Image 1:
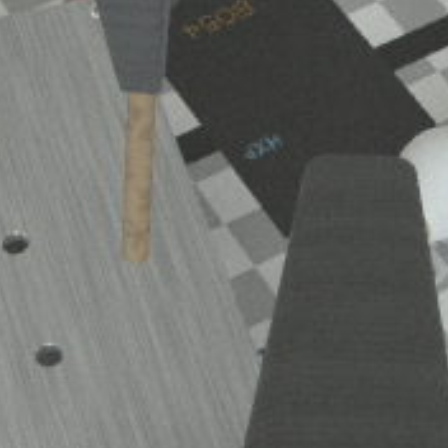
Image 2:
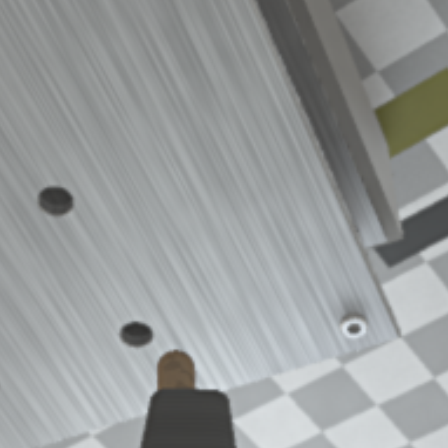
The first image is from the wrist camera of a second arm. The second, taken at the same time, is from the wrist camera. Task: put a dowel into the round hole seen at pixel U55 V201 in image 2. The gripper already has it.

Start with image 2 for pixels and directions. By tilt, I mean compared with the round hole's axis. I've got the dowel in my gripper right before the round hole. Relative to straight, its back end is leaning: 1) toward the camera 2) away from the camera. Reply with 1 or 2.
1
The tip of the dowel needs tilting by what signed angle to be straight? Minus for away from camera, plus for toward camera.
+20.2°
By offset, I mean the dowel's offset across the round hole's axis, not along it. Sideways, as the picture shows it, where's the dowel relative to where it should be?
Too far right
